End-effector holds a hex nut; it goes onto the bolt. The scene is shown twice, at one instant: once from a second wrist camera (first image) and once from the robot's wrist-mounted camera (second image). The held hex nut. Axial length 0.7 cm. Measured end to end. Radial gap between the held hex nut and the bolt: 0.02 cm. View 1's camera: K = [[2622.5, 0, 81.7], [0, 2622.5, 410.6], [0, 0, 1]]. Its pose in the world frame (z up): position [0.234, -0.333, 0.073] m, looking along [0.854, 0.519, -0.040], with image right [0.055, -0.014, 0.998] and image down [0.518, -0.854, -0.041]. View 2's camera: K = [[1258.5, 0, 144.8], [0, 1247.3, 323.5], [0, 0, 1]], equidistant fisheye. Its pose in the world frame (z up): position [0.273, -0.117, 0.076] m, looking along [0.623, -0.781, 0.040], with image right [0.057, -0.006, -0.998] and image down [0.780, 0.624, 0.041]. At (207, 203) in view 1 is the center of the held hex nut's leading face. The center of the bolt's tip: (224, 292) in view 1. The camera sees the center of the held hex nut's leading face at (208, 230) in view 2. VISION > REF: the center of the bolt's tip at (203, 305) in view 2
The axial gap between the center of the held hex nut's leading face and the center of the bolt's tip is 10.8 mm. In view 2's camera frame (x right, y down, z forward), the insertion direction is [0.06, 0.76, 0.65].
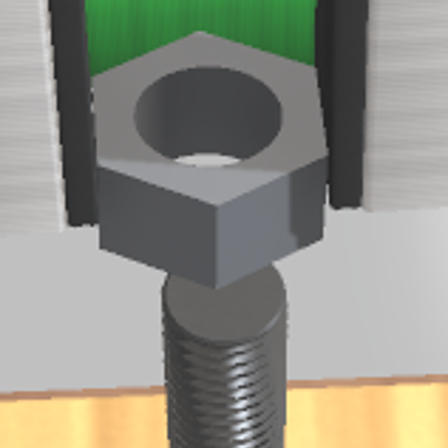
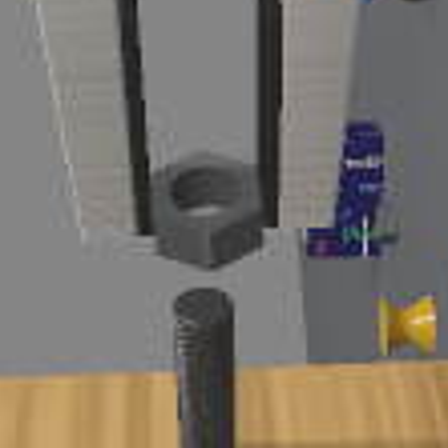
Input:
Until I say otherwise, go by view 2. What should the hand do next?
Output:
Swing the hex nut's back end 8.6° away from the camera, pivoting on its leading end. Shift the hex nut 1 mm left and 1 mm toward the camera. Then push it straight on.
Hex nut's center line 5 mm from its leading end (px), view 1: (207, 139)
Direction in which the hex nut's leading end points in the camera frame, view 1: [0.02, 0.67, 0.74]
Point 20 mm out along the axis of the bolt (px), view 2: (198, 174)
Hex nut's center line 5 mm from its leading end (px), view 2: (205, 201)
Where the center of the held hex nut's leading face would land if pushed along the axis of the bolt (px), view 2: (210, 298)
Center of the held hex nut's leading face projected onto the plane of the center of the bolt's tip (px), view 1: (209, 310)
